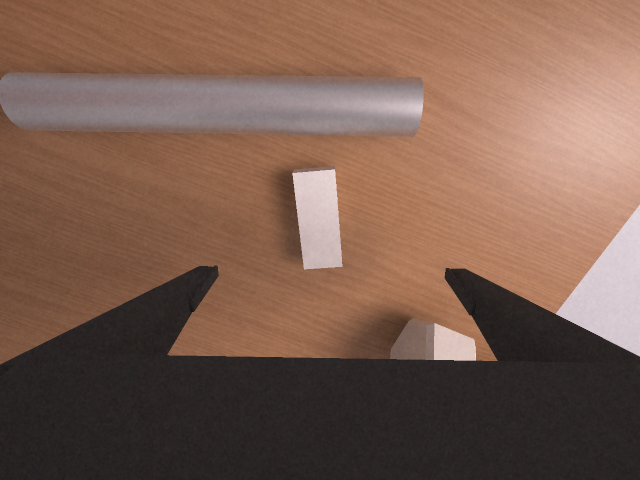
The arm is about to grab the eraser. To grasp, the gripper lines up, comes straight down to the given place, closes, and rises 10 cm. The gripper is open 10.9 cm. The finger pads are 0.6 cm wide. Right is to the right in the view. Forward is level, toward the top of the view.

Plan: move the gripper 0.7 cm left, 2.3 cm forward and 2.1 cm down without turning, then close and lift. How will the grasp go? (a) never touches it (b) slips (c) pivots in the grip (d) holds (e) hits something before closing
a

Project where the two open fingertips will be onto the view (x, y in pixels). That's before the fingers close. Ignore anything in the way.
(213, 213) and (424, 214)
